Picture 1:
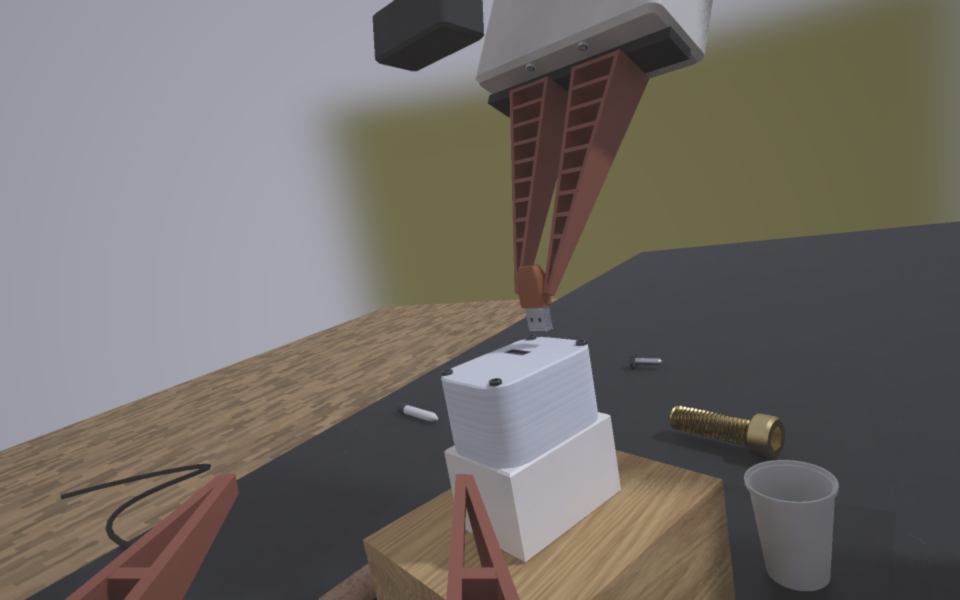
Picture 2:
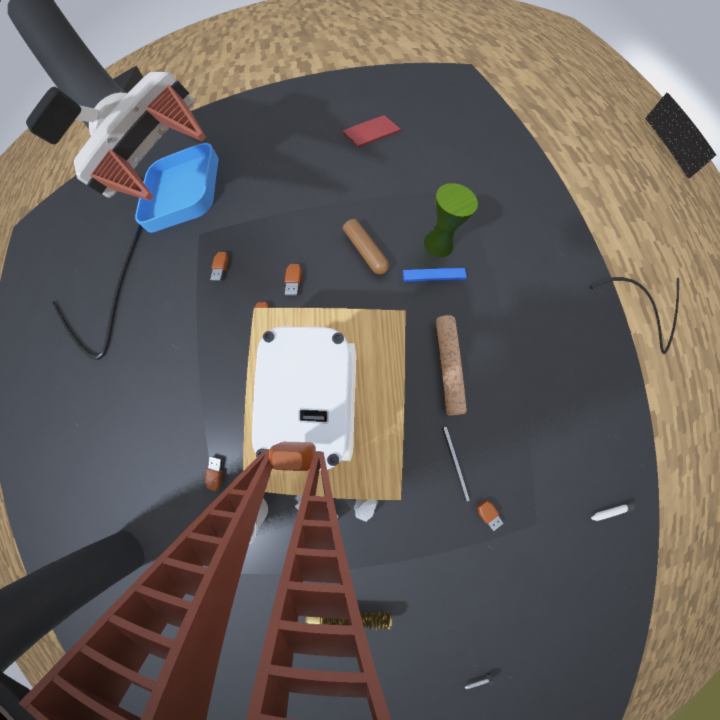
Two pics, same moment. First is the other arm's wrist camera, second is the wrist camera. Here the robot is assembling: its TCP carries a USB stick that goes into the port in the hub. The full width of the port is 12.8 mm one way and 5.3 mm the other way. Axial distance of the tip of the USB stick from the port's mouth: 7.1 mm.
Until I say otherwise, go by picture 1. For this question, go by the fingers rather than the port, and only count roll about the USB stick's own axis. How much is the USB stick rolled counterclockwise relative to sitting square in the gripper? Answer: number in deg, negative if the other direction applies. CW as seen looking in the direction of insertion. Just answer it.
0
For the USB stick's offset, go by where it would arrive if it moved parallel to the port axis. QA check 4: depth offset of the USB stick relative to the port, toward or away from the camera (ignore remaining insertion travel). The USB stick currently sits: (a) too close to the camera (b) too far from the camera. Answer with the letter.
b
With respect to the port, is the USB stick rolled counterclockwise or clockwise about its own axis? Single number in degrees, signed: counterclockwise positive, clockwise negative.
2
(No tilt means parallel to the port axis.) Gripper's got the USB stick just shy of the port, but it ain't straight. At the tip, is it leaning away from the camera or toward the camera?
Toward
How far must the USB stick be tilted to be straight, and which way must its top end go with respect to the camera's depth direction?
2 degrees, top end toward the camera
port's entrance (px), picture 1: [517, 352]
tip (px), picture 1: [541, 329]
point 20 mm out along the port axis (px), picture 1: [510, 312]
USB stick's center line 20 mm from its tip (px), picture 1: [533, 290]
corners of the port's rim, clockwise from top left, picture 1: [504, 352], [512, 349], [530, 351], [522, 355]
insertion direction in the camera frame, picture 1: [0.17, 0.97, 0.17]
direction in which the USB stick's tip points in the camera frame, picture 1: [0.20, 0.97, 0.14]
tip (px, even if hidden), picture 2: [301, 449]
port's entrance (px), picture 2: [313, 415]
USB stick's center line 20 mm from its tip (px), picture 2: [293, 455]
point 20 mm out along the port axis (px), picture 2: [304, 416]
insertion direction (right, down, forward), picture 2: [0.00, 0.17, 0.99]
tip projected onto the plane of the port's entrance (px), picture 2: [304, 447]
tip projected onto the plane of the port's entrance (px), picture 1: [543, 343]
